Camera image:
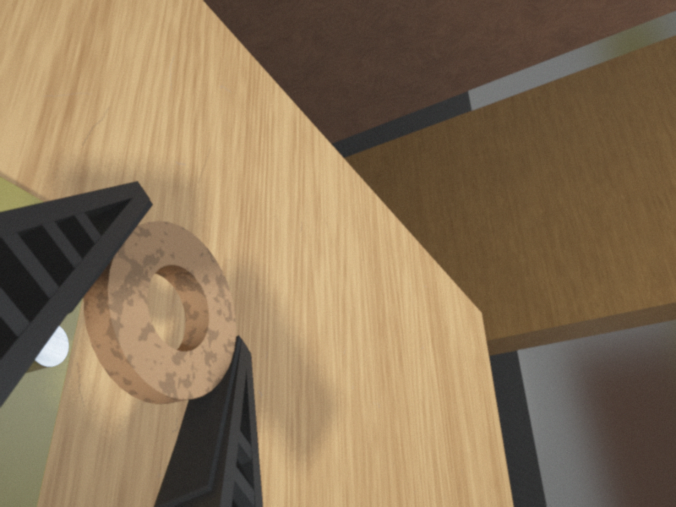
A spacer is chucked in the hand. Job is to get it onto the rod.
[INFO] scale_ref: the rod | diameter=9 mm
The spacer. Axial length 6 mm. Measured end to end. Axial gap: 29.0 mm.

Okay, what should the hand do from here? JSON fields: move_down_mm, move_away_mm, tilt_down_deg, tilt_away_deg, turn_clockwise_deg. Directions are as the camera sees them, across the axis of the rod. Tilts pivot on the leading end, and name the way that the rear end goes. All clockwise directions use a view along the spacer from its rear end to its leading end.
{"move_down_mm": -0.3, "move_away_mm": 0.6, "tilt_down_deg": 0, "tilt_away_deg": 0, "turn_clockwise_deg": 0}
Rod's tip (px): [49, 343]
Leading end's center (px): [155, 314]
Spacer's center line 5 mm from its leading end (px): [177, 308]
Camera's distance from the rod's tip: 13.3 cm
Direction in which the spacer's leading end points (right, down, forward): [-0.87, 0.26, 0.41]
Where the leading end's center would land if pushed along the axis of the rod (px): [46, 346]
